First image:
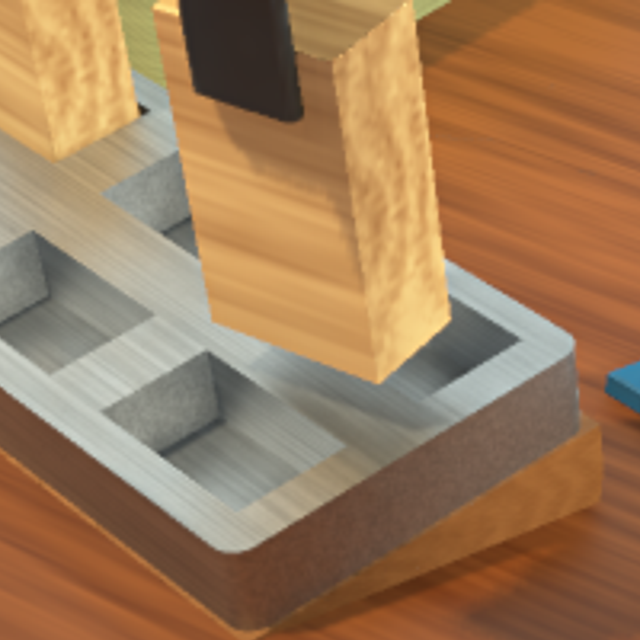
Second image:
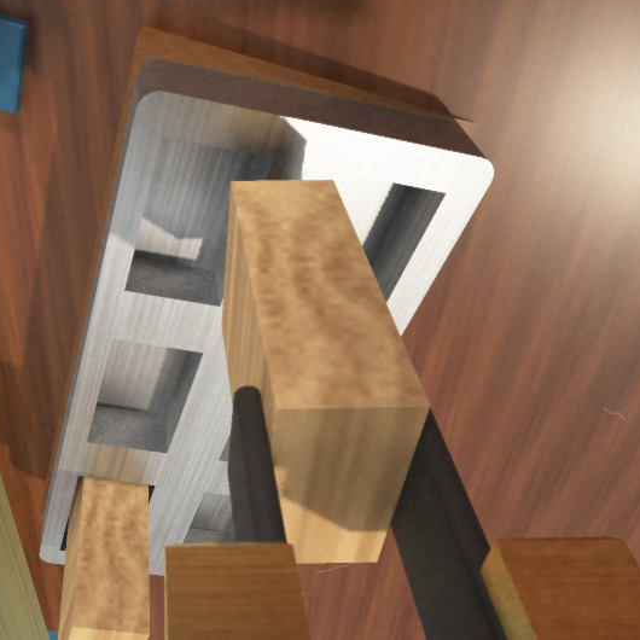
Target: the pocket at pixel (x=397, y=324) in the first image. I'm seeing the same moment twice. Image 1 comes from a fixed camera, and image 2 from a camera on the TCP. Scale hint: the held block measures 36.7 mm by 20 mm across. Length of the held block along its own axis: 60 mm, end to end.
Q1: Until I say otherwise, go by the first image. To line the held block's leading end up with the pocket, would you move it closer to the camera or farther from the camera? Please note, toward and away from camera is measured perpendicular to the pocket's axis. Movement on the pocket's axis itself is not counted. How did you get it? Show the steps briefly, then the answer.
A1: The first image: tip at (330,321), pocket at (397,324)
The second image: tip at (273,257), pocket at (193,229)
Let g be the gap along the axis, d the offset away from the first image's camera, and s the offset to the right in the first image
s ≈ -11.4 mm
In the first image it looks 2.2 mm out along the axis: 0.81 g + 0.58 d + 0.01 s = 2.2
In the second image it looks 15.9 mm across the axis (right is positive): -0.8 d - 0.59 s = 15.9
Solving: g = 11.1 mm, d = -11.5 mm
=> farther
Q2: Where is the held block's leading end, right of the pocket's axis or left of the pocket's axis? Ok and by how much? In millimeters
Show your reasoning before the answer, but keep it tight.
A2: Tip at (330,321), pocket at (397,324)
Gap along the axis ≈ 10.9 mm
Pushed straight in, it lands at (338,373)
Its miss has a component of 65.1 px left
Scale that way ≈ 5.73 px/mm
Offset = 65.1 / 5.73 = 11.4 mm
=> 11.4 mm left
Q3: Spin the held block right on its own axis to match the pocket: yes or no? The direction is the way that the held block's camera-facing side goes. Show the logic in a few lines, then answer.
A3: Across its tip, its midline runs from (248,291) to (415,352)
Matched to the pocket, that would run from (266,279) to (397,365)
So it's rolled about 13° right
=> no
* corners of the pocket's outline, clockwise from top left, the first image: (275,309), (377,250), (522,339), (417,403)
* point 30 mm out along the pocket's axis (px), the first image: (377,177)
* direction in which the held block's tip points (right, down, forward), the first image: [0.15, 0.67, 0.73]
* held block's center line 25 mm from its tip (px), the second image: (292,335)
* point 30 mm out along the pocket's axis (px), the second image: (203,314)
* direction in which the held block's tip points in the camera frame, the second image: [-0.01, -0.63, 0.77]
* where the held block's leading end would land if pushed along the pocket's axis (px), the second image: (266,229)
